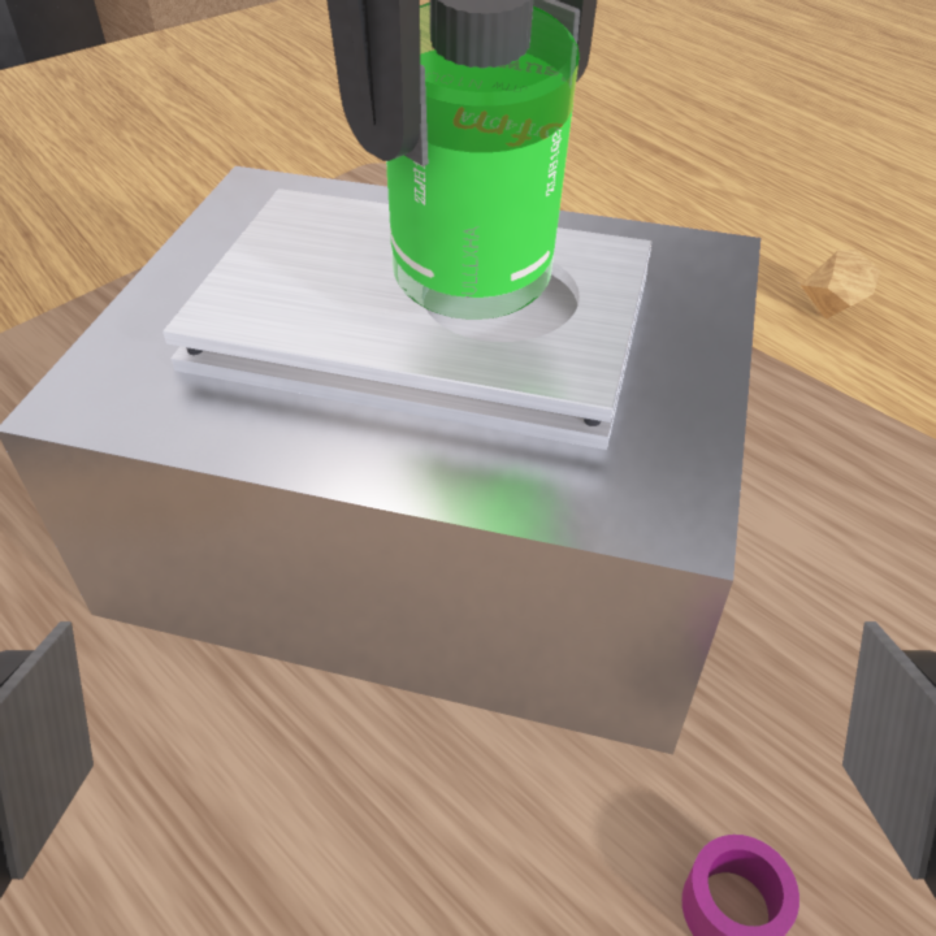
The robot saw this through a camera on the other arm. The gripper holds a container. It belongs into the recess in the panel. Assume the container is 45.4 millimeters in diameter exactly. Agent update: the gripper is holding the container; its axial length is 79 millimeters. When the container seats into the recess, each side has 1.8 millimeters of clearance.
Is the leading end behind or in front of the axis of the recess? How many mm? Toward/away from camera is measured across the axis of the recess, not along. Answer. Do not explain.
14 mm in front
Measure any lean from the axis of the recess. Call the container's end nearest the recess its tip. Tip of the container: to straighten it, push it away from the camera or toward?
Toward
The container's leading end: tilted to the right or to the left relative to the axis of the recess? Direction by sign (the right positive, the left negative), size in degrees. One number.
-2
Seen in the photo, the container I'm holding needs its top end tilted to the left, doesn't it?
Yes
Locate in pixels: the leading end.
[472, 268]
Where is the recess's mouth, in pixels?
[500, 293]
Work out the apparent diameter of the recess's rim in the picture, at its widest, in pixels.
157
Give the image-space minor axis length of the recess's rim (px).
92
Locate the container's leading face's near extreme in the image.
[470, 319]
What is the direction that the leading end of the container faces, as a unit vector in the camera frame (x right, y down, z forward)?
[-0.02, 0.59, 0.81]
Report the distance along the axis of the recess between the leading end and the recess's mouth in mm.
18 mm
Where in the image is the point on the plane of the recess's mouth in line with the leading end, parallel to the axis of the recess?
[471, 319]
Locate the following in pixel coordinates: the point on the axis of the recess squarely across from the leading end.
[502, 242]
